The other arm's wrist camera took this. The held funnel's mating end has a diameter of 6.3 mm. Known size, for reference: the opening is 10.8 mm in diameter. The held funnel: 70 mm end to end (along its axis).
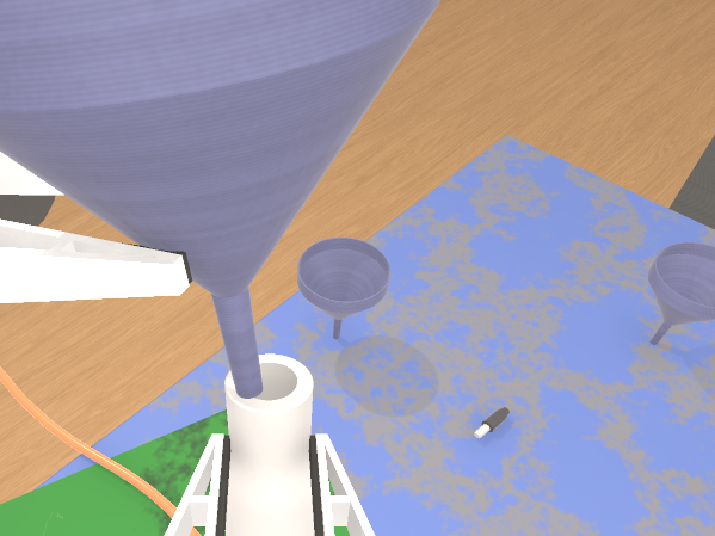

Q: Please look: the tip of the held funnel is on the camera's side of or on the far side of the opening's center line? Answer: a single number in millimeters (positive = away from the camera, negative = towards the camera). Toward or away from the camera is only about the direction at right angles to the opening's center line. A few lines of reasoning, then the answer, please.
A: Tip at (249, 389), opening at (268, 380)
Gap along the axis ≈ 0.5 mm
Pushed straight in, it lands at (249, 391)
Its miss has a component of 10.0 px towards the camera
Scale that way ≈ 3.57 px/mm
Offset = 10.0 / 3.57 = 2.8 mm
So: -2.8
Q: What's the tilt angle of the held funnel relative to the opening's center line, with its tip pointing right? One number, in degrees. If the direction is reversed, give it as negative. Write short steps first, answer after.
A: Tip at (249, 389)
50 mm back along its center line: (193, 107)
If it were straight, that would be at (236, 107)
The difference has a component of 43.6 px left
At about 7.58 px/mm, that's 43.6 / 7.58 = 5.8 mm
Its tail end leans asin(5.8 / 50) = 7° that way, so its tip points right
So: 7
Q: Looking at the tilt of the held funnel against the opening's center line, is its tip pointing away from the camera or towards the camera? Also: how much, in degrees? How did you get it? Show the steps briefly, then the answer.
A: If it were straight, the held funnel would be seen about 48° from end-on
It's seen about 50° from end-on
Its tail end leans 50 - 48 = 2° away from the camera, so its tip points towards the camera
So: Towards, 2 deg
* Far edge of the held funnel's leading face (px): (249, 380)
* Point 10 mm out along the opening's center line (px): (268, 338)
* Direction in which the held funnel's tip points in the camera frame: [0.13, 0.74, 0.66]
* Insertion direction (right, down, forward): [0.01, 0.73, 0.68]
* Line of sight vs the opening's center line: 48 deg
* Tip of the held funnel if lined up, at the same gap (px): (268, 378)
